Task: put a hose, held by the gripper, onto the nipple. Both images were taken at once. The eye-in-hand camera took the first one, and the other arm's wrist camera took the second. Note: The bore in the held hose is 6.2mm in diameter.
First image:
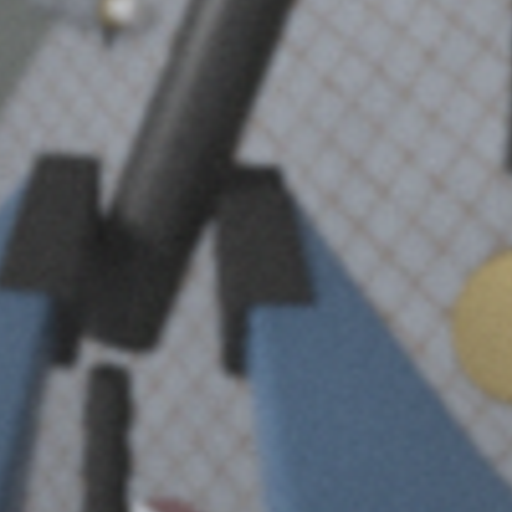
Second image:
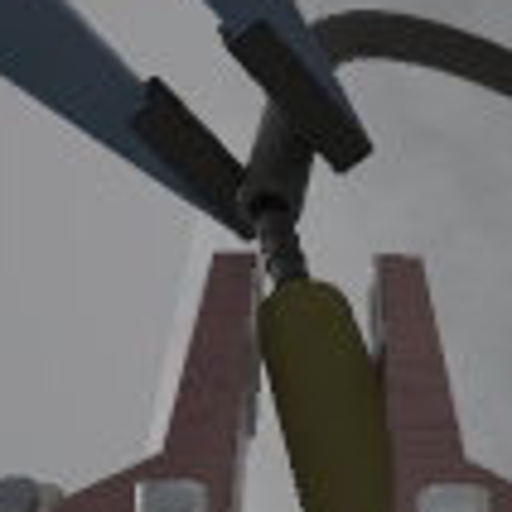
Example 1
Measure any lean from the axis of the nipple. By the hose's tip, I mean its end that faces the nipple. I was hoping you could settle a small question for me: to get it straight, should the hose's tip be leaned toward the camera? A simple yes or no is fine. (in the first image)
No

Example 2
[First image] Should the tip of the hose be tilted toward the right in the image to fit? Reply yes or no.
yes

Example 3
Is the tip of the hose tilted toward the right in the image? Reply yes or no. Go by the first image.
no
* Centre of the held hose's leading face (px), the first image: x=110, y=333
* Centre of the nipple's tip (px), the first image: x=109, y=370
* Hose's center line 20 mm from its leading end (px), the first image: x=180, y=158
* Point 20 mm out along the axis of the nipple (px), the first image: x=115, y=189
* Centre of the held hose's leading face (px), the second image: x=268, y=208
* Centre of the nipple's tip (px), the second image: x=272, y=222
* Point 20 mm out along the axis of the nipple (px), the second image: x=254, y=163
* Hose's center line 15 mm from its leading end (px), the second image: x=282, y=154
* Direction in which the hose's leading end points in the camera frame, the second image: [-0.10, 0.59, -0.80]
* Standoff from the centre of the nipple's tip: 4 mm
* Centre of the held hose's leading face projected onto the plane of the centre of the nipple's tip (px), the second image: x=272, y=222
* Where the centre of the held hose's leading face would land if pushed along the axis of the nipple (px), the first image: x=109, y=370
